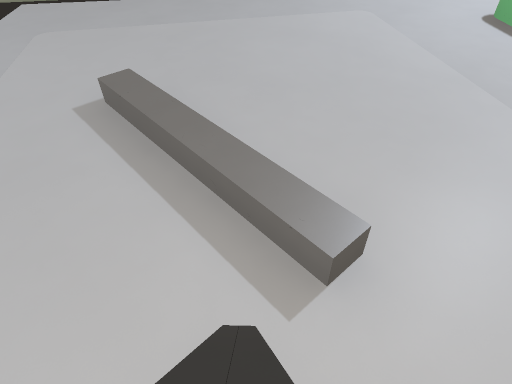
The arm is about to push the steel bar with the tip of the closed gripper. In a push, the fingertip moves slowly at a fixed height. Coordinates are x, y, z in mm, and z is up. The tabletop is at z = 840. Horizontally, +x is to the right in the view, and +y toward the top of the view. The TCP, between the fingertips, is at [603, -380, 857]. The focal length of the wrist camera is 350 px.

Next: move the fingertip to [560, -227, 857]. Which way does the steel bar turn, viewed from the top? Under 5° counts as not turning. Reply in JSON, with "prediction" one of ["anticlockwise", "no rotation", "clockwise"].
{"prediction": "no rotation"}
